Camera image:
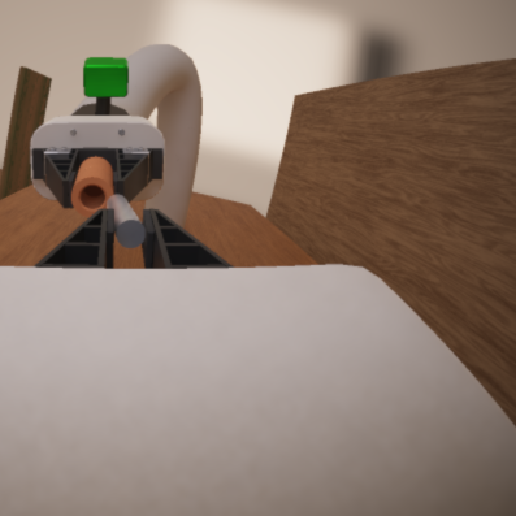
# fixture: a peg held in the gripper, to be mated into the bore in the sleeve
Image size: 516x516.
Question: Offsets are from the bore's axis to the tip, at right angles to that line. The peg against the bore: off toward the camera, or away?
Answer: away
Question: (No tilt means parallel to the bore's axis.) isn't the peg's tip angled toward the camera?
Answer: no
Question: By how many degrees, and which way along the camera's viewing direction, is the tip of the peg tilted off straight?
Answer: 8° away from the camera
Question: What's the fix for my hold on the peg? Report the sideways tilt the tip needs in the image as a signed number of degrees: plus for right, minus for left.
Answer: 3°
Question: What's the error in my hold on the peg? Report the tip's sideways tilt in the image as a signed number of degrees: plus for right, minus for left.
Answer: -3°
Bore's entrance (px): (92, 197)
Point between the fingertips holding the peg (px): (128, 227)
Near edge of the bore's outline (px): (92, 185)
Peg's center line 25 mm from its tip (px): (122, 215)
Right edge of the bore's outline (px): (105, 198)
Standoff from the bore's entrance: 5.3 mm
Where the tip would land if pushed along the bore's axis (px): (116, 201)
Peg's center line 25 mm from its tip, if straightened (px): (118, 223)
